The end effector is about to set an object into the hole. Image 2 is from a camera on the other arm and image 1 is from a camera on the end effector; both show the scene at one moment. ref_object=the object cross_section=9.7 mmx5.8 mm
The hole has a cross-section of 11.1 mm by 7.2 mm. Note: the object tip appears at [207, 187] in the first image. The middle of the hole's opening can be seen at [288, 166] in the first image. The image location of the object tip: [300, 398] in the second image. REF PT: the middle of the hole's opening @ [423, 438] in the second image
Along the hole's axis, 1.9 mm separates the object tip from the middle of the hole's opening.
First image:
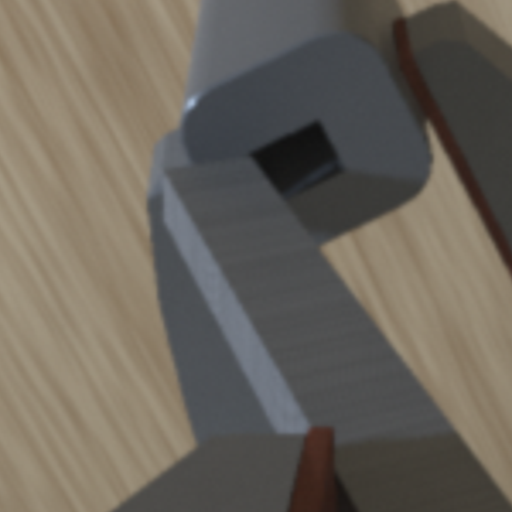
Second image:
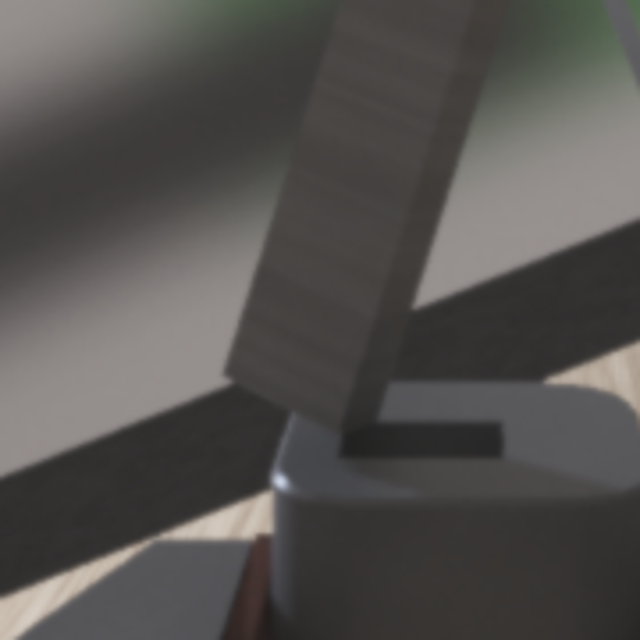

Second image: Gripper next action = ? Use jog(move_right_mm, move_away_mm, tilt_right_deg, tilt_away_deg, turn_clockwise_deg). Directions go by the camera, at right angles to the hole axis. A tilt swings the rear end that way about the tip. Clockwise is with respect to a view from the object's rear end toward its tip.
jog(8.4, -3.4, -18, 2, -25)
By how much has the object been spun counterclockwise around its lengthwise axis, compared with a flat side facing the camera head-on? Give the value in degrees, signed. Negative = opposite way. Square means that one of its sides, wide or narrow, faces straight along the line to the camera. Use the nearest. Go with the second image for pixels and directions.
-26
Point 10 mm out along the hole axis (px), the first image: [288, 211]
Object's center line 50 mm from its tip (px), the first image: [344, 403]
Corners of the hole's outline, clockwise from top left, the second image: [345, 421], [503, 421], [506, 457], [336, 457]
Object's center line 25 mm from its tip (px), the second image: [408, 54]
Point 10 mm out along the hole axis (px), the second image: [423, 289]
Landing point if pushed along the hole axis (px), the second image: [299, 425]
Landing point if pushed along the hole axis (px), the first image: [208, 179]
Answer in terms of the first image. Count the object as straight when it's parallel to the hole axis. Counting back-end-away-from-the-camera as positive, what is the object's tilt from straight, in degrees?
-8 degrees
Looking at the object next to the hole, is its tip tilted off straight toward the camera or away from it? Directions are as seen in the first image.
Its tip is tilted off away from the camera.
